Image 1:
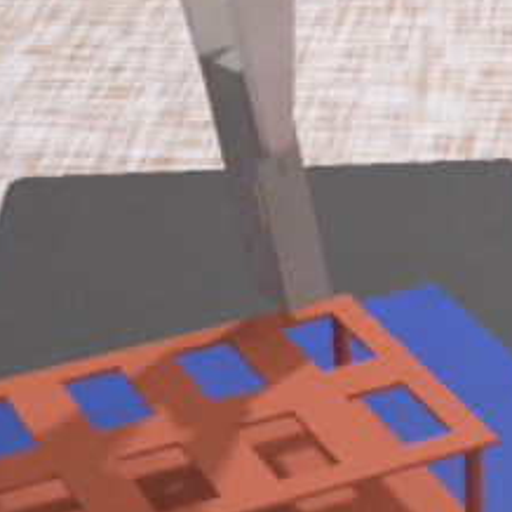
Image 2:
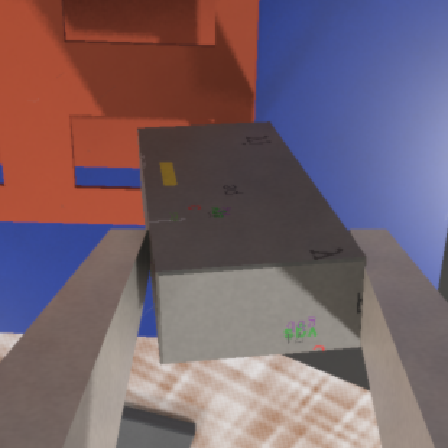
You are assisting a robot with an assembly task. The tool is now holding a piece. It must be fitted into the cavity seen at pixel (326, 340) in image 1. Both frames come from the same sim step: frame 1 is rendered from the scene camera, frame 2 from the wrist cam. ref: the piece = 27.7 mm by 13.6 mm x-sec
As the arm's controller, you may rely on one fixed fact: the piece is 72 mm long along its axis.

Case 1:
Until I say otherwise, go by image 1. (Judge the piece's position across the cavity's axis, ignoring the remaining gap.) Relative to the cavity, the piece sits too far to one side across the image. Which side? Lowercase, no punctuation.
left
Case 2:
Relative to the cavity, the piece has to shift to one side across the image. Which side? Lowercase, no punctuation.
right
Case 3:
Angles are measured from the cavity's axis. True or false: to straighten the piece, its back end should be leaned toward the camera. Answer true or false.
true
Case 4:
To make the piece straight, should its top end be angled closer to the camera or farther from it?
It should be angled closer to the camera.
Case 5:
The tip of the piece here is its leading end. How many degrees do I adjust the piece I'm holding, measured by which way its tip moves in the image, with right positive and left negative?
-8°
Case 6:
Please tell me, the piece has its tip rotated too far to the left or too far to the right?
Too far to the right.
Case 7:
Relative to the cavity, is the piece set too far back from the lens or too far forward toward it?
Too far back from the lens, 11.7 mm.
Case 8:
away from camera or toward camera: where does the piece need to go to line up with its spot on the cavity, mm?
toward camera, 11.7 mm
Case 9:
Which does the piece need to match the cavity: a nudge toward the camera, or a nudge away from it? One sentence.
It needs a nudge toward the camera.
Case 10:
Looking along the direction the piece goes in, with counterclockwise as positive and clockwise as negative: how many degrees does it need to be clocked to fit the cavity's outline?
-2°
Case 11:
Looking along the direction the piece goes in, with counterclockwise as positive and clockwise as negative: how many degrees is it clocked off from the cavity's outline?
2°
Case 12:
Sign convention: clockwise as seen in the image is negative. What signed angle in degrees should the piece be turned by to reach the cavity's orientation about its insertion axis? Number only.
-2
